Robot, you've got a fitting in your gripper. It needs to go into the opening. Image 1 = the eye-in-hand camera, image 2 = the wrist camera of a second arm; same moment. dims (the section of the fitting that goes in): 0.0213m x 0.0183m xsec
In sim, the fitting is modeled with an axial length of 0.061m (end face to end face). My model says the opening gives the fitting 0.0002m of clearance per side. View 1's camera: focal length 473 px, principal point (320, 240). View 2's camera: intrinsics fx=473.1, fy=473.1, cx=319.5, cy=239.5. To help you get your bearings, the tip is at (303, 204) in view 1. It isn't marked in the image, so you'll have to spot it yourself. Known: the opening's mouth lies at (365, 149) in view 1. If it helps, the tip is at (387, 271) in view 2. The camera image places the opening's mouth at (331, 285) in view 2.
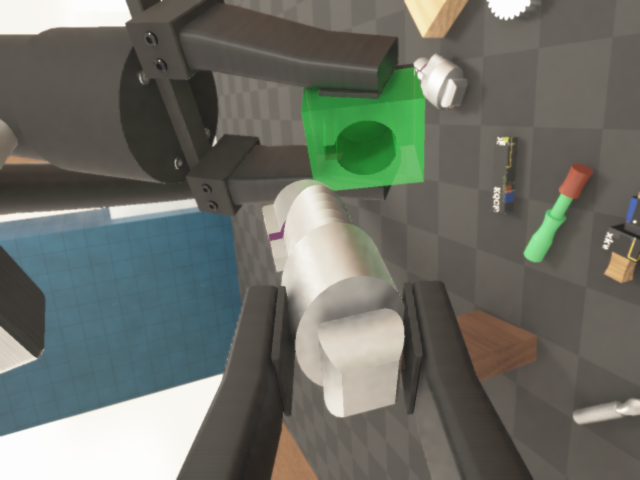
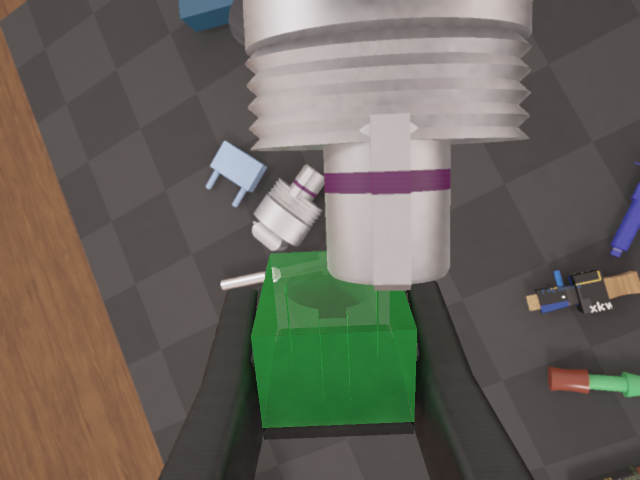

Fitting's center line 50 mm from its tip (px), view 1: (353, 343)
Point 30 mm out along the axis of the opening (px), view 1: (372, 215)
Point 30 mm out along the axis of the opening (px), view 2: (324, 134)
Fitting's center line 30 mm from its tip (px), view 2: (384, 66)
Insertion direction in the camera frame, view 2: [0.05, 0.92, 0.39]
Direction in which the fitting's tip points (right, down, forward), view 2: [0.04, 0.99, 0.14]
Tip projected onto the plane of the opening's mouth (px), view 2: (387, 339)
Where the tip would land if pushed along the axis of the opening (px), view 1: (305, 179)
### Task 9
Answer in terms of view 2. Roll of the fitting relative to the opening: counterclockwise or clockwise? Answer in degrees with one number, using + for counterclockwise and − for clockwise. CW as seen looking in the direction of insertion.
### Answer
-4
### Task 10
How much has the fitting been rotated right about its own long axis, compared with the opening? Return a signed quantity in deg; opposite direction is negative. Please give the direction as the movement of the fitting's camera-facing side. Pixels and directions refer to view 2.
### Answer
-4
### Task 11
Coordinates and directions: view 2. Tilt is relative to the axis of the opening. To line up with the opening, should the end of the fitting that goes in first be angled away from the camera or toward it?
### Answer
away
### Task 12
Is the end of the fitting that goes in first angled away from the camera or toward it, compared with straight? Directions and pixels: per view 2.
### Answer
toward
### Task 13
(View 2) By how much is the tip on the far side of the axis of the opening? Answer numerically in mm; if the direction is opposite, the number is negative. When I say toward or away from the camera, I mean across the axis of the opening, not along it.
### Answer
-18.8
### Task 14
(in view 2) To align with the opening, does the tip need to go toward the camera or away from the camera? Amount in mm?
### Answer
Away, 18.8 mm
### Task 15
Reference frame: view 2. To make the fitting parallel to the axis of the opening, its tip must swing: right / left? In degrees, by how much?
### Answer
0°
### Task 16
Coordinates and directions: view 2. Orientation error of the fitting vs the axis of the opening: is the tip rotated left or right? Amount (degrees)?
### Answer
0°
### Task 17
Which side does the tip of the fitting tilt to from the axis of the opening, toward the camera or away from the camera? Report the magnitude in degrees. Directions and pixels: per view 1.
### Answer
Away, 1°
